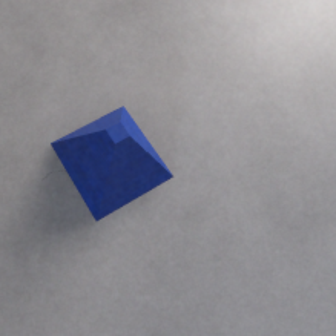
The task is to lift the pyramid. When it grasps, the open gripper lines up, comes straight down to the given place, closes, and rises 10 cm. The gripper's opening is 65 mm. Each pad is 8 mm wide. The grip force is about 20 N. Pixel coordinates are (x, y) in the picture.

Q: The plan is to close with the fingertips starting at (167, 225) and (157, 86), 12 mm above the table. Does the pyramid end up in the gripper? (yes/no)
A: no
